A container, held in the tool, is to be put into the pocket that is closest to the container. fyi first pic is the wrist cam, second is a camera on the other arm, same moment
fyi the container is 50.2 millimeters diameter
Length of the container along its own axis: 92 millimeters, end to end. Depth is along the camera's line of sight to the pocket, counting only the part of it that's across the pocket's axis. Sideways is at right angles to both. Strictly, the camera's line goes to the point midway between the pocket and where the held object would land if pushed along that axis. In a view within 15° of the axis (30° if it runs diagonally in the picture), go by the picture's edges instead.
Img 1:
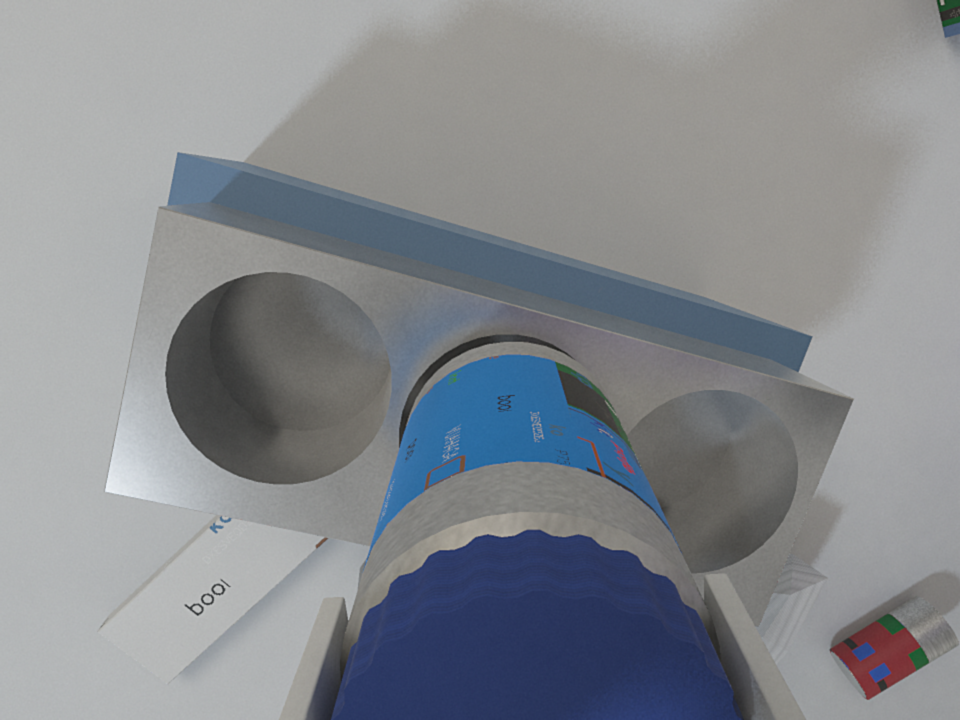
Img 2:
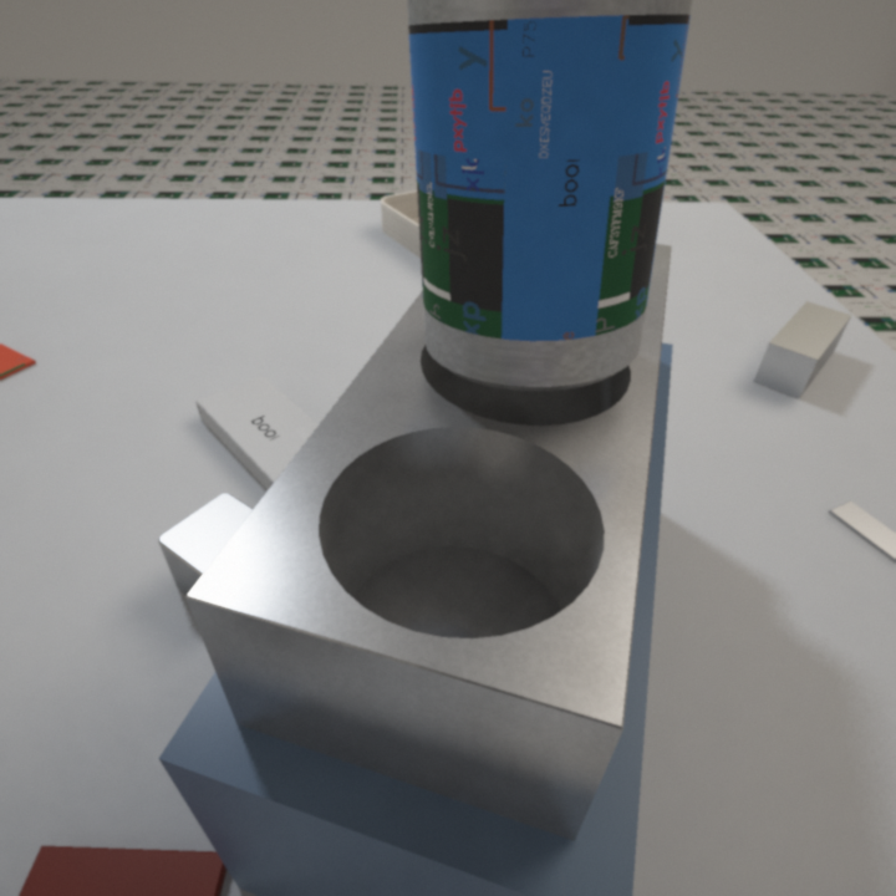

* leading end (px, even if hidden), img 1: (511, 440)
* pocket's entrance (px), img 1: (503, 436)
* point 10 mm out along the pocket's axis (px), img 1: (509, 451)
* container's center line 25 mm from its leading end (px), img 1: (515, 489)
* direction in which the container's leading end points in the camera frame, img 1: [0.01, -0.30, 0.96]
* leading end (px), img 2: (530, 345)
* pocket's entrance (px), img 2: (524, 361)
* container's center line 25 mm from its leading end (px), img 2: (535, 239)
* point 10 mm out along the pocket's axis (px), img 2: (529, 325)
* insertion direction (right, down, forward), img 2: [-0.02, 0.76, 0.65]
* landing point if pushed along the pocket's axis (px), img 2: (528, 364)
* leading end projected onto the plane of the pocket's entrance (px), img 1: (508, 433)
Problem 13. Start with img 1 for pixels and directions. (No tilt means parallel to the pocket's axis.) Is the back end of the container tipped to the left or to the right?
left
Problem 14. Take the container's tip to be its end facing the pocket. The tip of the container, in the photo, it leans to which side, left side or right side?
right
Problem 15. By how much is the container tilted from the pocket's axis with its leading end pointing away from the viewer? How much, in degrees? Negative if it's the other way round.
-0.3
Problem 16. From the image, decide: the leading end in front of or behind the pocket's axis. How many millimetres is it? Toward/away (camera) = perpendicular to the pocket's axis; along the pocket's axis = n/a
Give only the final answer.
in front, 0.3 mm
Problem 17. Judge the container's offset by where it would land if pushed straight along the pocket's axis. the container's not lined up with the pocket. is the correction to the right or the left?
to the left
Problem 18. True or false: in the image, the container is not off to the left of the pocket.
True
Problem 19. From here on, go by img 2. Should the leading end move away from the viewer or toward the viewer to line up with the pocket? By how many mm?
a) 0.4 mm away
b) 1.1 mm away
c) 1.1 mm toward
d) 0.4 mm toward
b
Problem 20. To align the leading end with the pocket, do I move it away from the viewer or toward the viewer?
away
